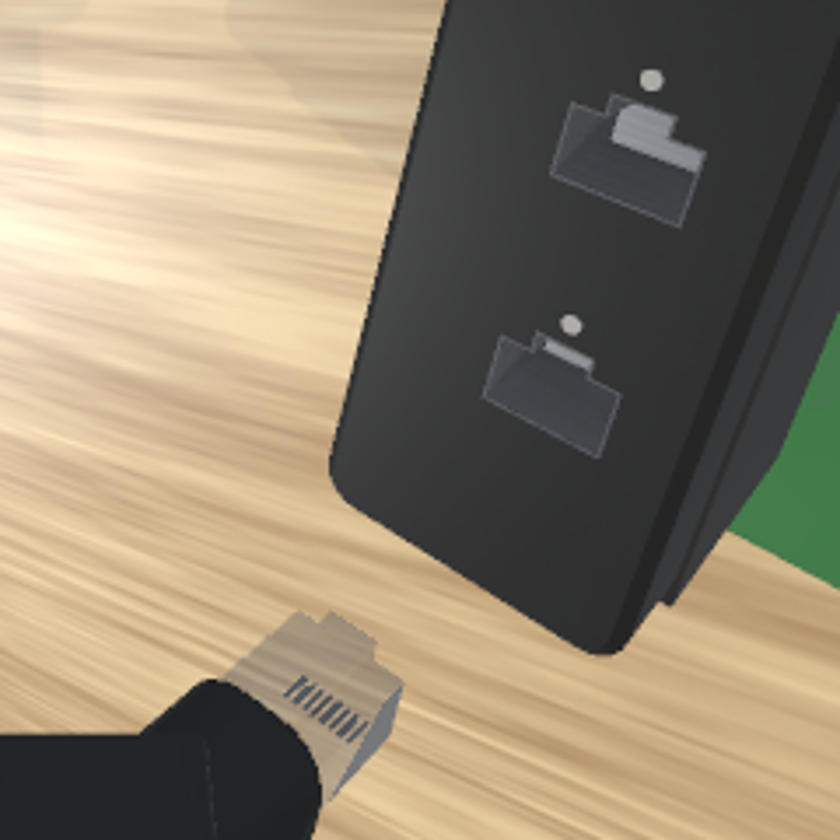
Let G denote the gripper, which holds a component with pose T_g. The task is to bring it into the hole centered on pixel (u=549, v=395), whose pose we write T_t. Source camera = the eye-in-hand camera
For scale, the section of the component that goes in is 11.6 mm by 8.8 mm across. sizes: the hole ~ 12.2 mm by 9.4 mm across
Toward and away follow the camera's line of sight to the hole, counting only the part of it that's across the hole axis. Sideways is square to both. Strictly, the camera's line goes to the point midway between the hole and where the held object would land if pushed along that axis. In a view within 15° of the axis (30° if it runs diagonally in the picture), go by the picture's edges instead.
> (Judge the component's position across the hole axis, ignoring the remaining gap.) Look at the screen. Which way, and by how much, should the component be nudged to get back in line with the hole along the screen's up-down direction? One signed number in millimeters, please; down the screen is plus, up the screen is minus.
-5 mm

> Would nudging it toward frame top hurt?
No

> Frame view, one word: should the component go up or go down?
up

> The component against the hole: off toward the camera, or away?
away

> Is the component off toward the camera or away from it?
away

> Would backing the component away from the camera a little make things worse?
Yes
